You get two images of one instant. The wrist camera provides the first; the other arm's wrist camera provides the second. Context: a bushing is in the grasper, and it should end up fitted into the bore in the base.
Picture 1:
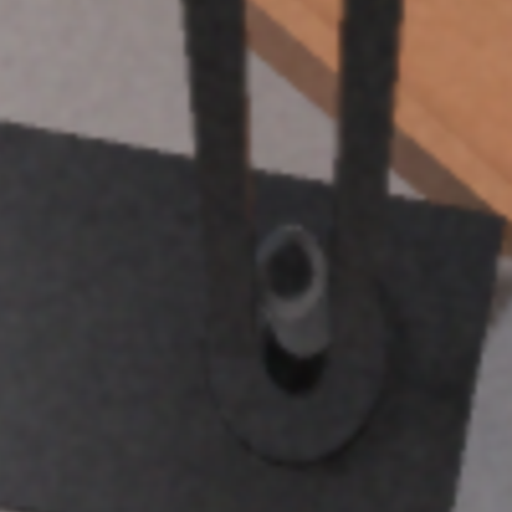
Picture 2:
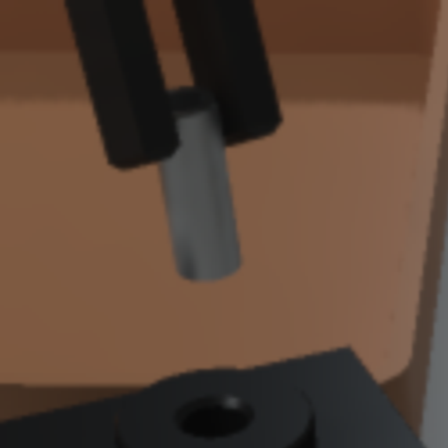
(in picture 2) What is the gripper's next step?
Tilt the bushing's back end 3° right, pivoting on its leading end. Move the bushing 1.0 mm left and 1.3 mm towards the camera. Then slide it straight in.
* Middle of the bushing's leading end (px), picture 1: [305, 315]
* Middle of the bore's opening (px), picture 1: [294, 356]
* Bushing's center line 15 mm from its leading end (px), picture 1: [290, 274]
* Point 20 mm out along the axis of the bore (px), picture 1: [287, 314]
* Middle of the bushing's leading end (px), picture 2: [208, 264]
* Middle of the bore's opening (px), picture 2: [214, 416]
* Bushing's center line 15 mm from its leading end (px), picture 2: [183, 108]
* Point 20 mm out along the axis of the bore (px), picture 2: [192, 221]
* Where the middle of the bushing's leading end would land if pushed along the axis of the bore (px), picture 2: [223, 408]
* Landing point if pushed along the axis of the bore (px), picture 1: [308, 347]
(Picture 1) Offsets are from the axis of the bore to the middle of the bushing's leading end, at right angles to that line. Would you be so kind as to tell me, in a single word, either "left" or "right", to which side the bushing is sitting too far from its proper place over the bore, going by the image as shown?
right
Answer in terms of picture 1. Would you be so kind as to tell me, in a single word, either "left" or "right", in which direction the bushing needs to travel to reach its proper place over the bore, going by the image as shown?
left
